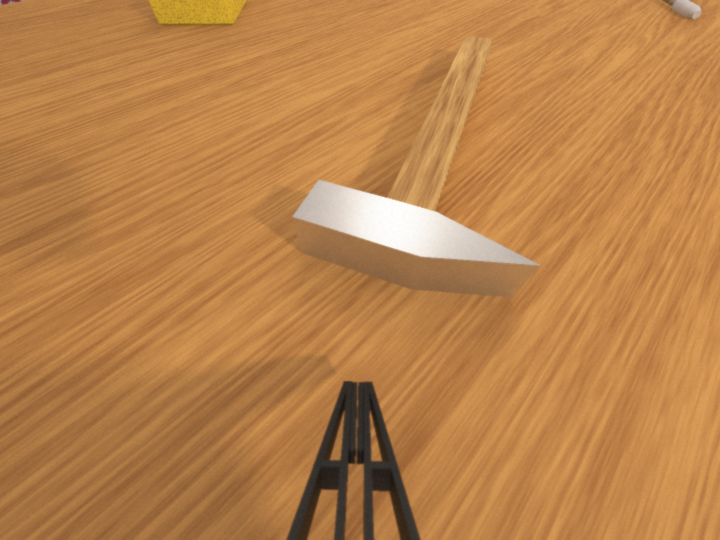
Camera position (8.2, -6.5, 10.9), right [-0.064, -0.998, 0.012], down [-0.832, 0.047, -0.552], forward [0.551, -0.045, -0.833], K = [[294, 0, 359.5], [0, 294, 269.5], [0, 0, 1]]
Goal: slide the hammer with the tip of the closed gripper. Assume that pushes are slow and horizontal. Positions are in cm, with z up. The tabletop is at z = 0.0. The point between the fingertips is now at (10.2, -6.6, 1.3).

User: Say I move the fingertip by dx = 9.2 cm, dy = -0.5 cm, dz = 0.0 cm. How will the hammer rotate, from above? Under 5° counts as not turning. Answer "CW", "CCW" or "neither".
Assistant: CW
